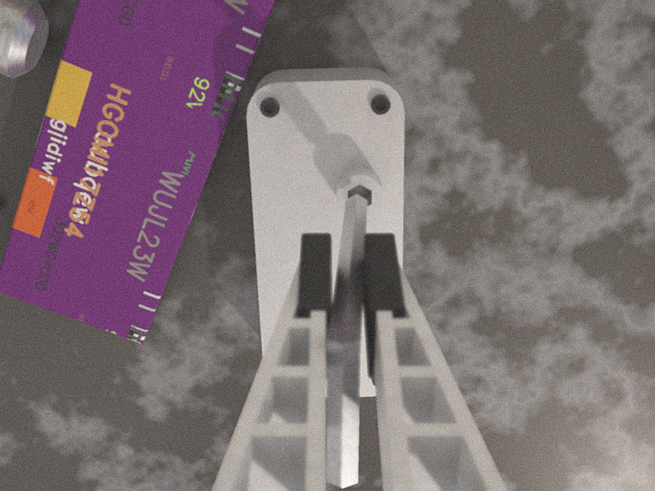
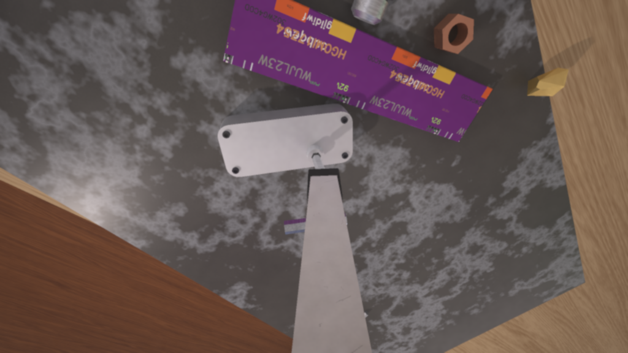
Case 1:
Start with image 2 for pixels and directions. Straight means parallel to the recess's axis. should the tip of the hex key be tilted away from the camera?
no
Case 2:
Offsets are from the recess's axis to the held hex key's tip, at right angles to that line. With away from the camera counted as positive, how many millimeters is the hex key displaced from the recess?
-0.9 mm
